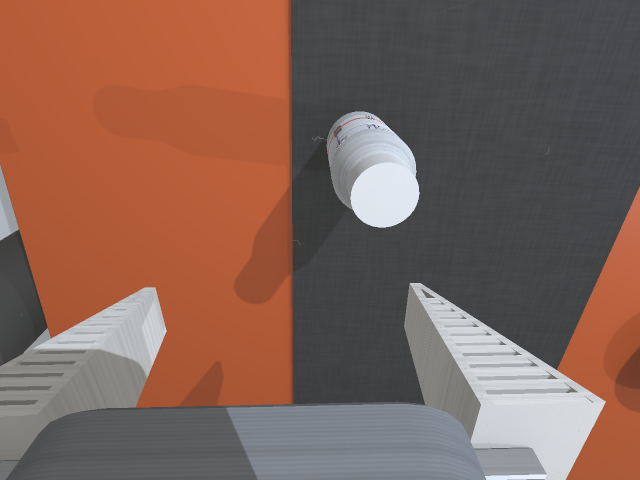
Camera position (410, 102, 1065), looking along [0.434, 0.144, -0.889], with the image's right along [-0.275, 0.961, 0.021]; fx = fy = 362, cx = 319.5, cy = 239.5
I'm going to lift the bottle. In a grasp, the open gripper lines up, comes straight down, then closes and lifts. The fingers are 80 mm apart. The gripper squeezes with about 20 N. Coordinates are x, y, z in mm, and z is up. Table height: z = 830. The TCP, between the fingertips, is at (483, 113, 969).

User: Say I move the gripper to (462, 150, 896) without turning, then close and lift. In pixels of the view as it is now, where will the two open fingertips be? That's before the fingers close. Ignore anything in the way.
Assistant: (296, 199) and (457, 197)

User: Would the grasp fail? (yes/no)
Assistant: no
